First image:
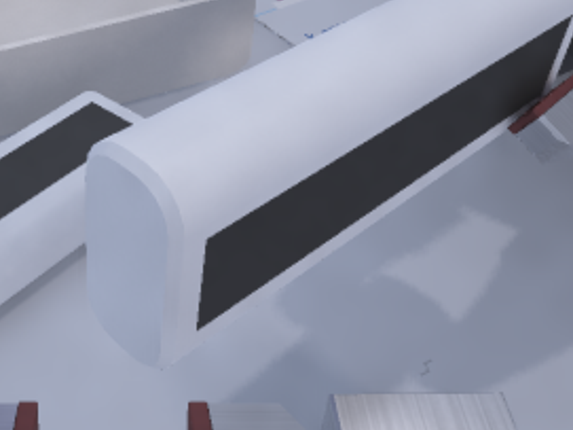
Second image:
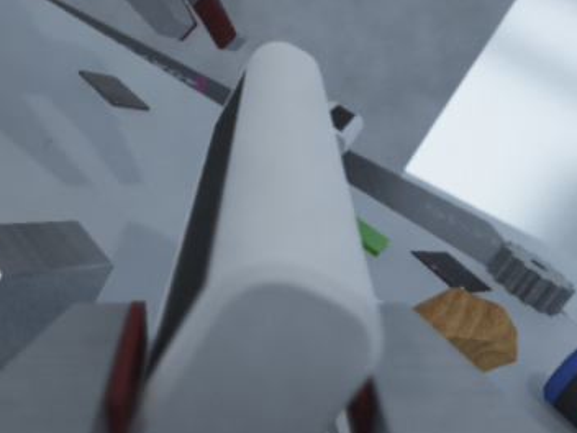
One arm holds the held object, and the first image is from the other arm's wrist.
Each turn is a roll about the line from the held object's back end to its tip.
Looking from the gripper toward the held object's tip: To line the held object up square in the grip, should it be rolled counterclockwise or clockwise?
Counterclockwise

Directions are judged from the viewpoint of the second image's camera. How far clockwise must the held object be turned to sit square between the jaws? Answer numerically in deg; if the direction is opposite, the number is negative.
-28

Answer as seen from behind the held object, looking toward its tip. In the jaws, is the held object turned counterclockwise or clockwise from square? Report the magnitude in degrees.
Clockwise, 28°
